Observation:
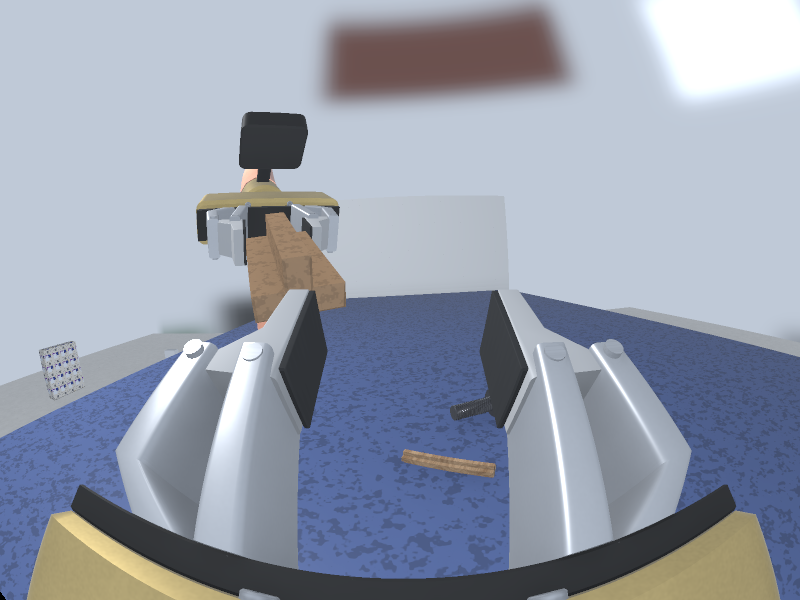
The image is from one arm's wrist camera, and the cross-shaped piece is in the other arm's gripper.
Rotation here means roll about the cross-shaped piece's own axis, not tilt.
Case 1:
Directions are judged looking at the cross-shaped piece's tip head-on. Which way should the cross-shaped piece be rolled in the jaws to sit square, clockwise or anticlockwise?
Clockwise

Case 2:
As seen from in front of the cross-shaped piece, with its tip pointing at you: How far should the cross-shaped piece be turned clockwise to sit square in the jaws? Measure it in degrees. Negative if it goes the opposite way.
4.8
